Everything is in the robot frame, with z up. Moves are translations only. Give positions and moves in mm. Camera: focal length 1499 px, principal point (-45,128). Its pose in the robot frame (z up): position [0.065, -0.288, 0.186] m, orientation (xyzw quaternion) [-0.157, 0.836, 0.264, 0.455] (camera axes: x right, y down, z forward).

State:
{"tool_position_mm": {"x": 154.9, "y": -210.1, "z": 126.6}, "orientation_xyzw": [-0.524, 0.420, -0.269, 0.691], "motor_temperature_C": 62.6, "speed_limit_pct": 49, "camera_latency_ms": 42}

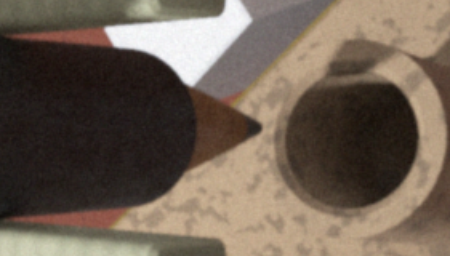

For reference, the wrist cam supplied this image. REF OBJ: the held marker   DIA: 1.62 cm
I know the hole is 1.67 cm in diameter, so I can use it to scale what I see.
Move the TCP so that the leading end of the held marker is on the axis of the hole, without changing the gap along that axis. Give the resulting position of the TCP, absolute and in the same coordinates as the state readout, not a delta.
{"x": 147.6, "y": -212.8, "z": 123.5}
